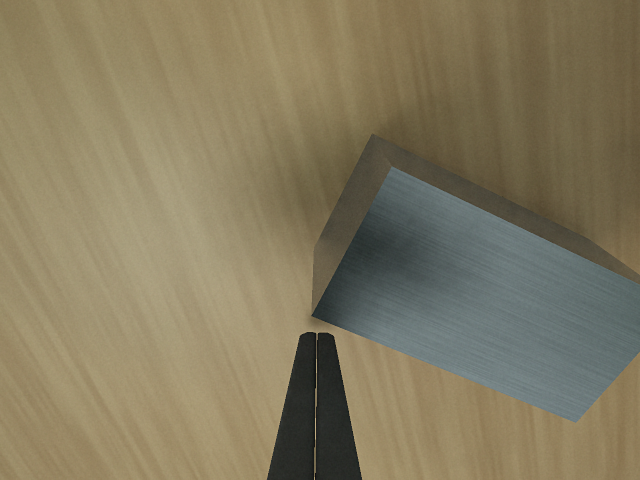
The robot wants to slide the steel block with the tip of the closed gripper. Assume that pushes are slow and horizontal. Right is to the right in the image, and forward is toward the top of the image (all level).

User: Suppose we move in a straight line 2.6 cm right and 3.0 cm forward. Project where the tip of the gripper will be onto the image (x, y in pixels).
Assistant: (411, 243)

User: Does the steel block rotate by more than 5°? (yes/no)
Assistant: yes
